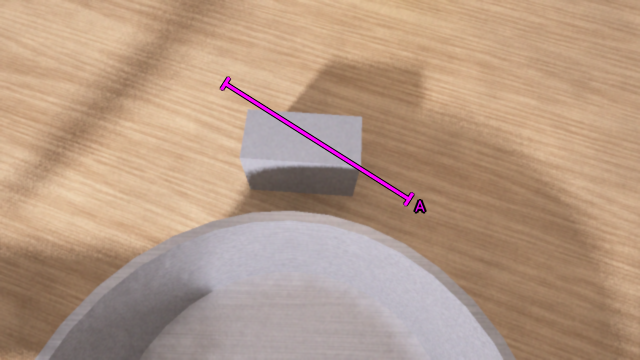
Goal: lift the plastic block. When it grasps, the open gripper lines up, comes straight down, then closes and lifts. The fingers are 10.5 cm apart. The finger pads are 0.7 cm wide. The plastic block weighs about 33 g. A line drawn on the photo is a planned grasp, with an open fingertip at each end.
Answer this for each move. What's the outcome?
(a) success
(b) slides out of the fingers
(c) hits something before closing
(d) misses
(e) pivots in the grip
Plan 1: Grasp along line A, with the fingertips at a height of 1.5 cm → b
